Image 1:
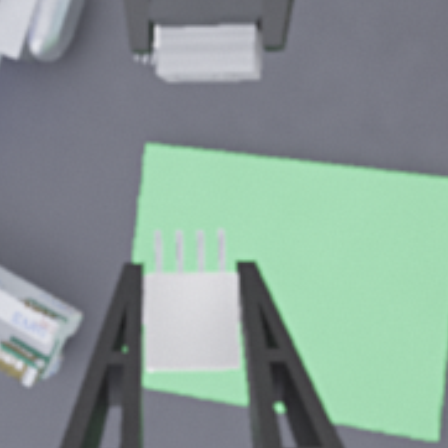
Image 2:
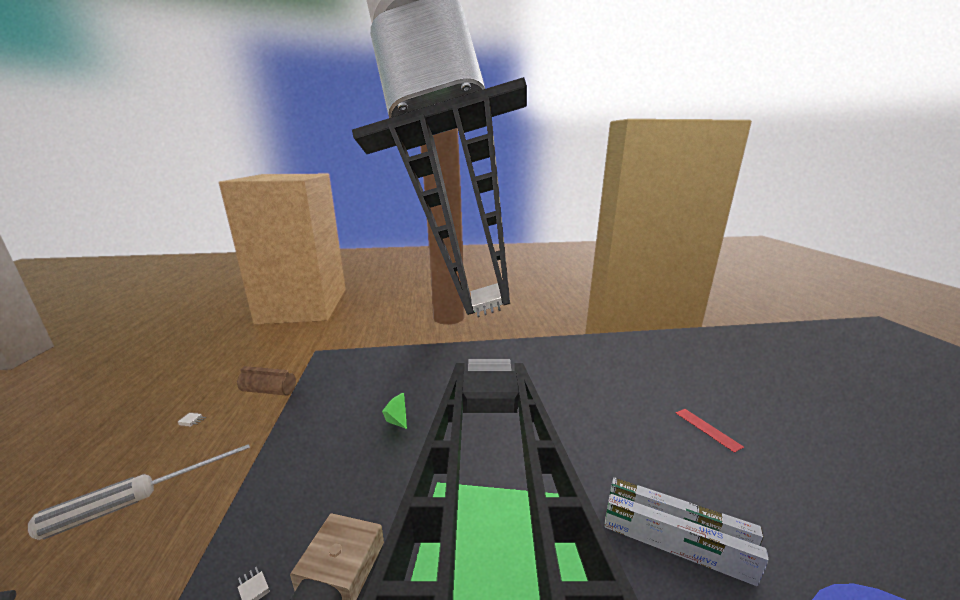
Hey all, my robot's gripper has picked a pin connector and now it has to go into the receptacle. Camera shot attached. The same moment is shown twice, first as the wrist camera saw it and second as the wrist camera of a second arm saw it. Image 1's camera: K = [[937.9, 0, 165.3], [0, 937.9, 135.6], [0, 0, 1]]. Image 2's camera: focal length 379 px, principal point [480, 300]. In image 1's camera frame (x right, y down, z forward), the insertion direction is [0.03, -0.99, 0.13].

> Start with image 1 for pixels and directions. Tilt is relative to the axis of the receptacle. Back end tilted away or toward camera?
toward
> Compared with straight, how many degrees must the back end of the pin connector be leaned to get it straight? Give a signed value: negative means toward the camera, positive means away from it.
+4°
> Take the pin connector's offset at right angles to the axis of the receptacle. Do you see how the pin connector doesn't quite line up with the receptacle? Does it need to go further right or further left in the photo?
It needs to go further right.
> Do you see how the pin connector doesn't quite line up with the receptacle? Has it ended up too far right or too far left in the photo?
It's ended up too far left.
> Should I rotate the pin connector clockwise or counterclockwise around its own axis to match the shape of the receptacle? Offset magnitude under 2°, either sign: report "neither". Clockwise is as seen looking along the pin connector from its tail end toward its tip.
Counterclockwise
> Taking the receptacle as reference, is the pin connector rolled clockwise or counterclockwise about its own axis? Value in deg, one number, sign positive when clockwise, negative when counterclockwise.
+17
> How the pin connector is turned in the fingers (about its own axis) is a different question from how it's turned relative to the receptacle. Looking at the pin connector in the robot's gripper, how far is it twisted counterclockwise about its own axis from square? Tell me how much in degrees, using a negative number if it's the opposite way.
-2
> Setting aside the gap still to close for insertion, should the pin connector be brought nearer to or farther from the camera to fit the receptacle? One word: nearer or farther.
farther
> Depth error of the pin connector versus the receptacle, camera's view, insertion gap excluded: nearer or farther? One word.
nearer
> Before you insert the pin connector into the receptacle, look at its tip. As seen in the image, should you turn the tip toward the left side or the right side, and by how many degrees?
The right side, 3 degrees
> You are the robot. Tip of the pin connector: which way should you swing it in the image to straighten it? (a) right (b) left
a
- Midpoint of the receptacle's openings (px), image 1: [209, 76]
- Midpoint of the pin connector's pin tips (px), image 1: [189, 230]
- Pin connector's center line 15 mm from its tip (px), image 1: [191, 321]
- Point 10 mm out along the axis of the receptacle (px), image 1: [207, 131]
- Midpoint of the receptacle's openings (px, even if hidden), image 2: [489, 366]
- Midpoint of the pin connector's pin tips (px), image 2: [488, 313]
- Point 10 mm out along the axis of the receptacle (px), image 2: [488, 352]
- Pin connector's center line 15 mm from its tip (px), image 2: [486, 297]
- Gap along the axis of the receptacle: 28.0 mm
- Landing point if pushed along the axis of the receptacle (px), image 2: [490, 346]
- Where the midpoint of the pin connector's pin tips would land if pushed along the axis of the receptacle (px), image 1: [194, 65]
